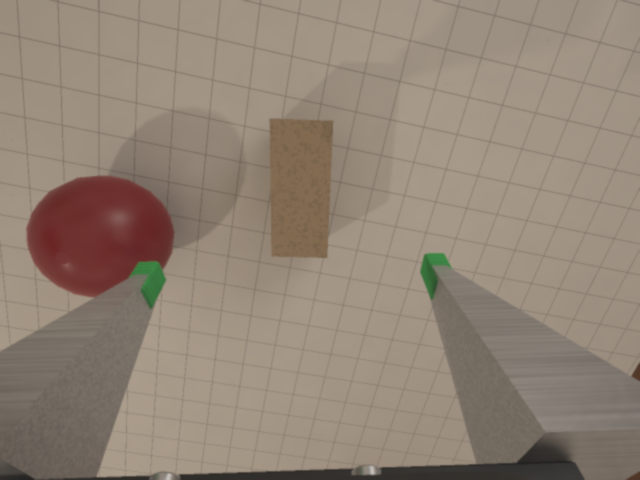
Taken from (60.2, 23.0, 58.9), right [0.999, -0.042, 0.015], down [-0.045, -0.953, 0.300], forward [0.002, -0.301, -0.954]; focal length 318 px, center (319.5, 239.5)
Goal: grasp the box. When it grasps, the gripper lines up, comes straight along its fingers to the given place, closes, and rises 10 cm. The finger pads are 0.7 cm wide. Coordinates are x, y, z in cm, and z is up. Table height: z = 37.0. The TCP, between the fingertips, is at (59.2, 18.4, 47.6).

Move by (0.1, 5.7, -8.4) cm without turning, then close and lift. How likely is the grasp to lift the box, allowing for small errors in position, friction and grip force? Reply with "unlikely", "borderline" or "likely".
likely

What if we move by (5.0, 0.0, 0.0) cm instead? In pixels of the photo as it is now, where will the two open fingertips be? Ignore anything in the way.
(293, 265) and (550, 257)

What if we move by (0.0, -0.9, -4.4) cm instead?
(204, 254) and (393, 248)

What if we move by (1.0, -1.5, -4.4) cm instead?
(225, 264) and (412, 258)
